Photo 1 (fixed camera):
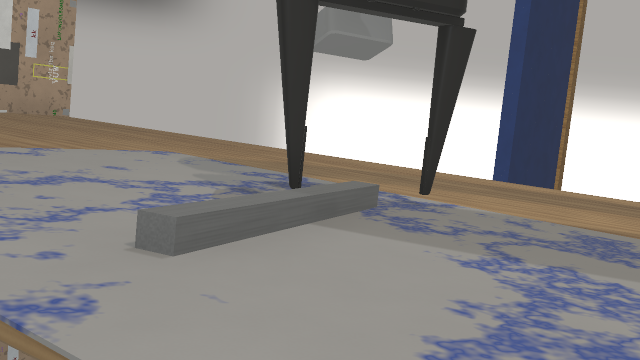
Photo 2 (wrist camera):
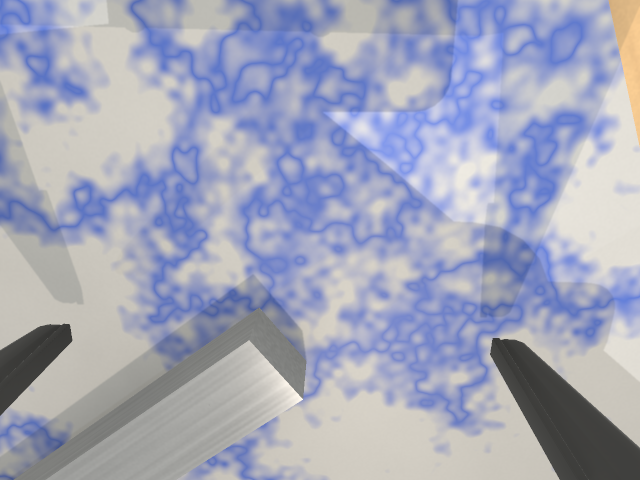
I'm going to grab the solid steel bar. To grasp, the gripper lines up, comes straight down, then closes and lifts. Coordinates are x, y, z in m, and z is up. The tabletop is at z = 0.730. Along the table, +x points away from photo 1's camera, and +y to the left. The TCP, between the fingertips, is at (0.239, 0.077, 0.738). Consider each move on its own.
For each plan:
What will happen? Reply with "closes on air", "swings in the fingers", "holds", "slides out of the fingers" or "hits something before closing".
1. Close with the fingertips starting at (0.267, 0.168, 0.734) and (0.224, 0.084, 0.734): hits something before closing
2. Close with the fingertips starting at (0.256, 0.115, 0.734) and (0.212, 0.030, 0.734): swings in the fingers
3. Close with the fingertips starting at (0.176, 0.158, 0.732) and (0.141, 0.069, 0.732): holds
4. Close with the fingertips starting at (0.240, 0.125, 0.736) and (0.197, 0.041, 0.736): swings in the fingers
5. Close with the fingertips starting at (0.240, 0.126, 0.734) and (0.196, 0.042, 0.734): swings in the fingers
